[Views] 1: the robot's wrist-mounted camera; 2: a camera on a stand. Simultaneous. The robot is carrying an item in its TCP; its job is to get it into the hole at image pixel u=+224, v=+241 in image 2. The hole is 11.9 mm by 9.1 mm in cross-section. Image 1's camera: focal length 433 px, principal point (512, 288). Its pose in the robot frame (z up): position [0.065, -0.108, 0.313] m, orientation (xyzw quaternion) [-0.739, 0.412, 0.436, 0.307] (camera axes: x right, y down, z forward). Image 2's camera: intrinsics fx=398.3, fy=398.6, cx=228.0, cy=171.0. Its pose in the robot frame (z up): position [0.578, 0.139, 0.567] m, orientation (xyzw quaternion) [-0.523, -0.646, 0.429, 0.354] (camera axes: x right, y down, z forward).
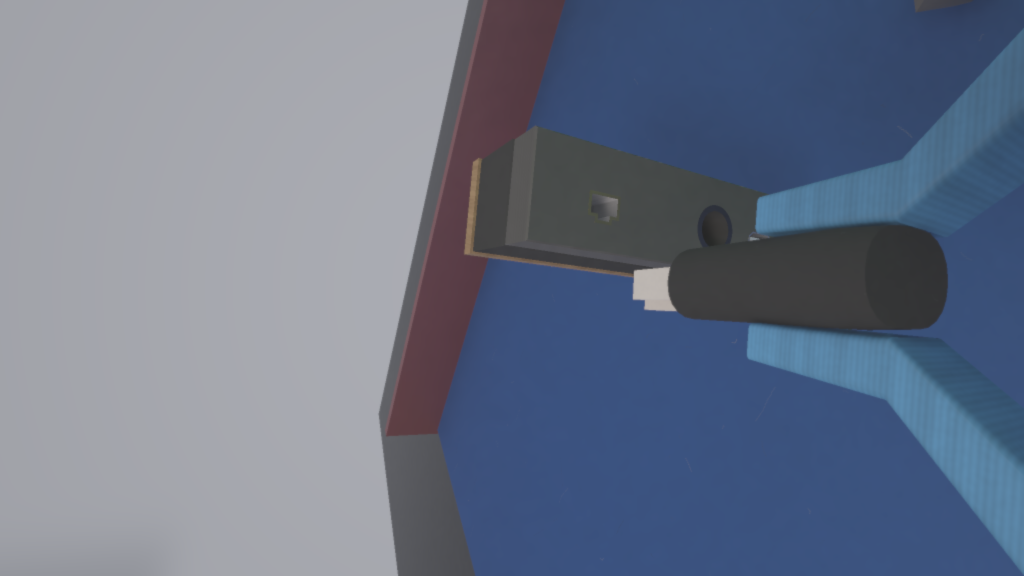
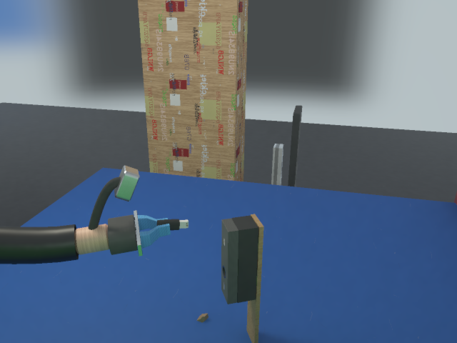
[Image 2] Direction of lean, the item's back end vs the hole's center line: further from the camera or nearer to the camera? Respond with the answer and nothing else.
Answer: nearer

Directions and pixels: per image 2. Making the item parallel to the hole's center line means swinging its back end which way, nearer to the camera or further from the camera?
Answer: further

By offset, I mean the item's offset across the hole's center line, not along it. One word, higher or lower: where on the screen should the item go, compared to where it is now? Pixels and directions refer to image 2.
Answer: lower

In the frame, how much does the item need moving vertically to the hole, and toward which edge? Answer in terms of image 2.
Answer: 36 mm, toward the bottom edge

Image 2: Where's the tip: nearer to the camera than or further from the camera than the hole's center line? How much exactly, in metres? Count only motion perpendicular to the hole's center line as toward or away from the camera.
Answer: 0.015 m further

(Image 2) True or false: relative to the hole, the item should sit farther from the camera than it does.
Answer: False

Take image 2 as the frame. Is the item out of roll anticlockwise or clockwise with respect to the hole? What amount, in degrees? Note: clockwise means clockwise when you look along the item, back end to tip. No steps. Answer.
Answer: 2° anticlockwise

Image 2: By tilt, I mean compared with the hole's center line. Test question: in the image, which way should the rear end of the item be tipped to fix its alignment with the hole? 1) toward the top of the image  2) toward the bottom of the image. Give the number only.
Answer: 2

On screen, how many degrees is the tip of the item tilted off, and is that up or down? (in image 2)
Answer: 4°, down

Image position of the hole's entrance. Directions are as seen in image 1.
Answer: (604, 205)

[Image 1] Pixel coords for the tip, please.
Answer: (653, 286)

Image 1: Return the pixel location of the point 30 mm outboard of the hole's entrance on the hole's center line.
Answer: (665, 190)

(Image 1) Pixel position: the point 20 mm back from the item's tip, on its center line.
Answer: (721, 284)

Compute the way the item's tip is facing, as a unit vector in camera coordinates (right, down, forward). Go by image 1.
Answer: [-0.34, 0.02, 0.94]

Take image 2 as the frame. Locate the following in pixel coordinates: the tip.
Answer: (188, 223)

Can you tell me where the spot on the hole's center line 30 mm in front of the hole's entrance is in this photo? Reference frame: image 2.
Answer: (206, 244)

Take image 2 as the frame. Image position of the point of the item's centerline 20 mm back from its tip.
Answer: (175, 224)

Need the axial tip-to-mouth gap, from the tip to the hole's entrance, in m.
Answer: 0.053

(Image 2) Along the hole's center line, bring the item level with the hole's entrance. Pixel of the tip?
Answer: (219, 219)

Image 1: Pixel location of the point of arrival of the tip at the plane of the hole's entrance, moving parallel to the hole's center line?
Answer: (542, 285)
